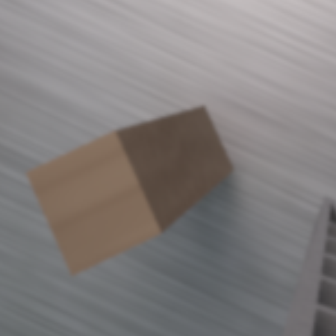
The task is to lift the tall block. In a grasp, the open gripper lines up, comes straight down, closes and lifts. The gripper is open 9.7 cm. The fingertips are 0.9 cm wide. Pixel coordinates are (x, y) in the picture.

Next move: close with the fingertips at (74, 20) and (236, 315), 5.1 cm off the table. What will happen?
It's held firmly, and lifts cleanly.
